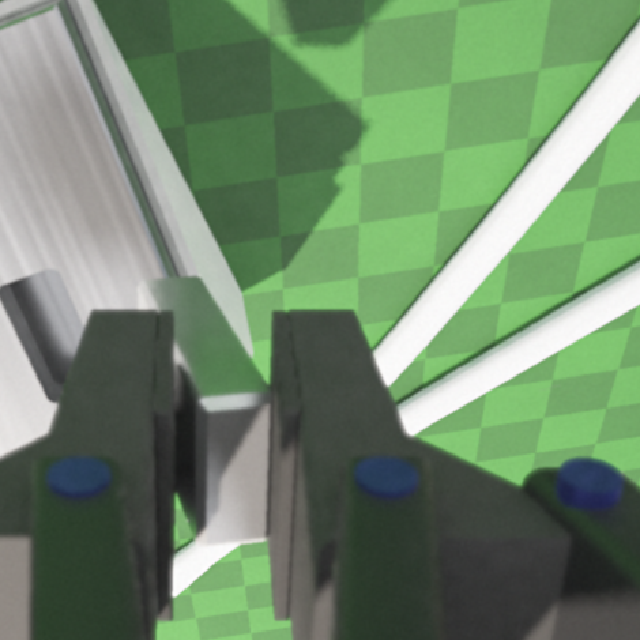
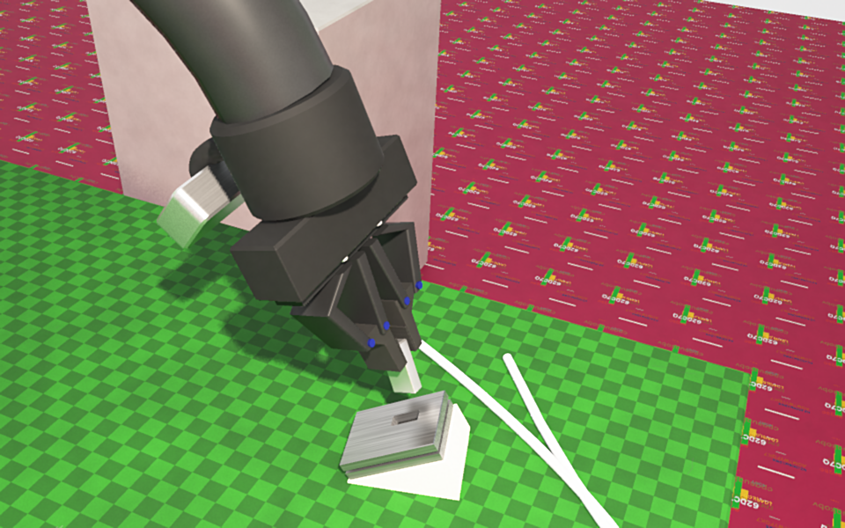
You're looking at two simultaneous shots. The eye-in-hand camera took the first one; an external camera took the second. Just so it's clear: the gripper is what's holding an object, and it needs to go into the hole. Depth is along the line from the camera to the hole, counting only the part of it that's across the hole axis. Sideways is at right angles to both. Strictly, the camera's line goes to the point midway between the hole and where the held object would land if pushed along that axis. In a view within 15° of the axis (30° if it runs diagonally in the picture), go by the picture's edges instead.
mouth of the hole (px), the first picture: [53, 337]
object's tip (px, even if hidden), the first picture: [169, 340]
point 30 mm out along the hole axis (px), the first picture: [8, 455]
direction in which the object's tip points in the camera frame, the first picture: [-0.22, -0.42, 0.88]
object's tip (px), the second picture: [408, 390]
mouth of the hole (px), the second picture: [405, 417]
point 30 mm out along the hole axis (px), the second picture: [382, 380]
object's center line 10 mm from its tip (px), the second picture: [403, 375]
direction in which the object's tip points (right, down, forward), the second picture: [0.29, 0.92, 0.27]
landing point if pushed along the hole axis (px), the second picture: [413, 398]
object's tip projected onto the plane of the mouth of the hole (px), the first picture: [173, 317]
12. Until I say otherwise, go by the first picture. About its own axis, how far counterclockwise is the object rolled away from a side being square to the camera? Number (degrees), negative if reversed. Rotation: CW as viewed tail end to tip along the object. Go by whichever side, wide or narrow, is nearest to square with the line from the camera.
-24
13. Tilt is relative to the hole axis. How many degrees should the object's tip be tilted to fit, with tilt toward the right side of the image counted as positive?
15°
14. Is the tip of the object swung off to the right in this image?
No.
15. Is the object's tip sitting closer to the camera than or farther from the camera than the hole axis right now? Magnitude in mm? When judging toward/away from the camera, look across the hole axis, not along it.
closer, 7.2 mm
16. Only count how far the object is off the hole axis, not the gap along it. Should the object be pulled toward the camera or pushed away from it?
pushed
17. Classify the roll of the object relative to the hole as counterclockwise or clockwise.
clockwise
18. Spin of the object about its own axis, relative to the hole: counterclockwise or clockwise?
clockwise
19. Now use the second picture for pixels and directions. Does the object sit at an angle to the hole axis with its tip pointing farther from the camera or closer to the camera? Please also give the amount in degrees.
closer, 10 degrees
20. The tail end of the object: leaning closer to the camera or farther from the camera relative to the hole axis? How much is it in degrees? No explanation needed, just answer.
farther, 10 degrees
